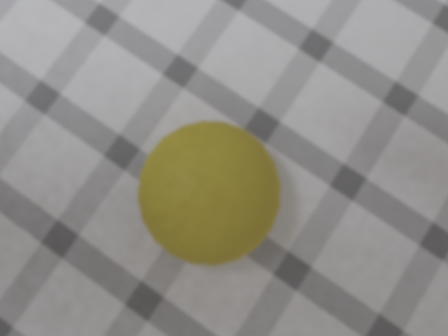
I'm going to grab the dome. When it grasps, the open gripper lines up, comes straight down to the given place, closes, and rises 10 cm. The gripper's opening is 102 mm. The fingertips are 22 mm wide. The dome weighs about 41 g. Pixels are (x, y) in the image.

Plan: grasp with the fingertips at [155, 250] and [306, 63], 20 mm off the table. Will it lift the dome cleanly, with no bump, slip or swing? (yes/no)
no
